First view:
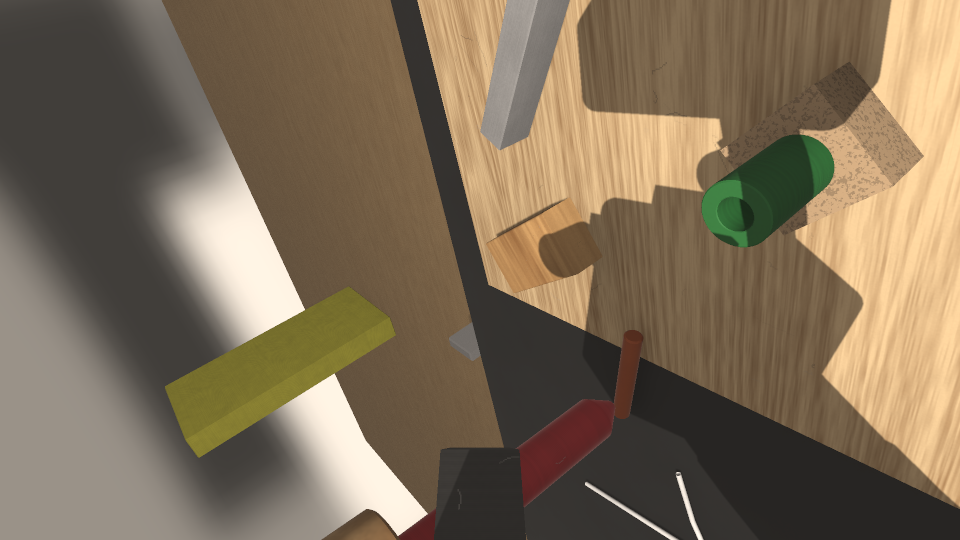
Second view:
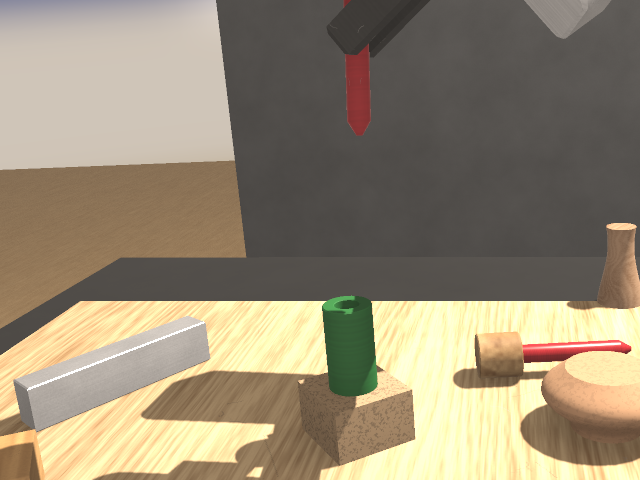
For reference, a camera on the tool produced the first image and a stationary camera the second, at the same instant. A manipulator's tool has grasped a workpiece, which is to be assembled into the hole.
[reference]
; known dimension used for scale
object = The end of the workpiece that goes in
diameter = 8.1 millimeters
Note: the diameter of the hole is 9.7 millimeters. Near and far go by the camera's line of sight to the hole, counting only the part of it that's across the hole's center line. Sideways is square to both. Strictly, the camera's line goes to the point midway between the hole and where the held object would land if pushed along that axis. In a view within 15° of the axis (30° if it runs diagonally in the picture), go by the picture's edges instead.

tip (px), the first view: (610, 405)
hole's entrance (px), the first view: (734, 215)
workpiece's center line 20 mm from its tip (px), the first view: (536, 463)
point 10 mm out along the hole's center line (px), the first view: (712, 231)
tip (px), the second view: (359, 135)
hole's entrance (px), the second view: (346, 304)
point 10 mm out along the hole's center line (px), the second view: (344, 278)
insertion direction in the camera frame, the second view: [0.09, 0.96, 0.27]
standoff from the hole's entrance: 6.4 cm
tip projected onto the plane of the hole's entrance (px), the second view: (372, 312)
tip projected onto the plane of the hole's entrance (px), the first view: (778, 255)
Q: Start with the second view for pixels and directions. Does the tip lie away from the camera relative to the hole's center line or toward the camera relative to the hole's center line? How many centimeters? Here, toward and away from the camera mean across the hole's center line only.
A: toward, 1.1 cm
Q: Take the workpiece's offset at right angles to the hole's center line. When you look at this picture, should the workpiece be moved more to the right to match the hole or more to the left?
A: left
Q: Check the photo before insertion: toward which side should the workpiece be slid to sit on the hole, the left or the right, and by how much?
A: The left, 9 mm
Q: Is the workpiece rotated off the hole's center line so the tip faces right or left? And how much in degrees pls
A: left, 3°
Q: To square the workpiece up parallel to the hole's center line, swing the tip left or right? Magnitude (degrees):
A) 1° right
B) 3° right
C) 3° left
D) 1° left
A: B
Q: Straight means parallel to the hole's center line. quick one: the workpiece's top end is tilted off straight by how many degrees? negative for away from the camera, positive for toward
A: -7°
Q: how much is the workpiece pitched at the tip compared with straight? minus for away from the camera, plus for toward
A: +7°
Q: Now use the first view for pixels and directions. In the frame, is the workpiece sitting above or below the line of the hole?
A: Below
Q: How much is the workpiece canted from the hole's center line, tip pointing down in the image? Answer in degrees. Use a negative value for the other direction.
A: 3
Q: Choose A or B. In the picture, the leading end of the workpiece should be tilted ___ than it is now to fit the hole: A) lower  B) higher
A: B
